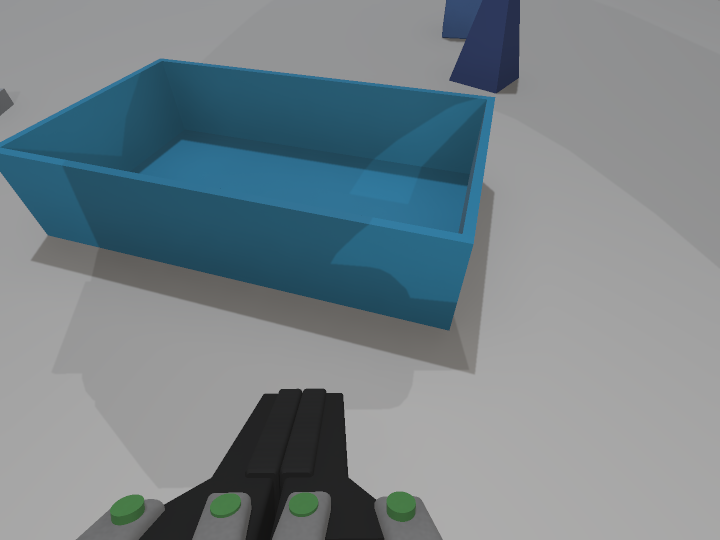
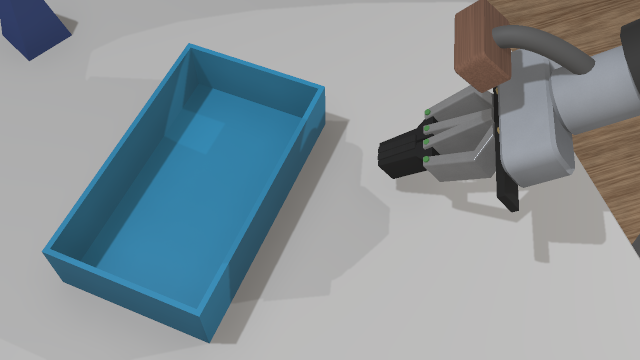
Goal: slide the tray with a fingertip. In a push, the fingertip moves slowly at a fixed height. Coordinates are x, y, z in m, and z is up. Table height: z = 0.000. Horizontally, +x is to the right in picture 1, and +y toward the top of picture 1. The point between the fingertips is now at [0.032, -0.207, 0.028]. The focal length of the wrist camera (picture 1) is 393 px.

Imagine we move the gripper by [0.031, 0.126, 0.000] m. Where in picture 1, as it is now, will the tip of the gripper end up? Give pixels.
[392, 172]

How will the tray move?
It slides, and turns counterclockwise by about 25° (seen from above).
